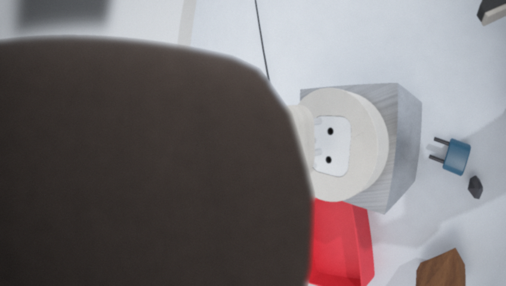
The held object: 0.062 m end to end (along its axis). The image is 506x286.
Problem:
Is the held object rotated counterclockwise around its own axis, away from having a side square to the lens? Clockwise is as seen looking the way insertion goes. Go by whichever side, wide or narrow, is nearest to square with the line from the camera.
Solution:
No

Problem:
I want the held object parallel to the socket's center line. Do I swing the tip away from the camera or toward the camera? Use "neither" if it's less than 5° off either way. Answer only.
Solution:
neither
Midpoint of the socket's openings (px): (329,145)
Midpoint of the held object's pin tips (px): (320,136)
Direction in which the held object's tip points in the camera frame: [0.84, -0.13, 0.53]
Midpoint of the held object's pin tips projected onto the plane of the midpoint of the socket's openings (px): (329,135)
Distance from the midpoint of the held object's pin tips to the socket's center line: 6.5 mm
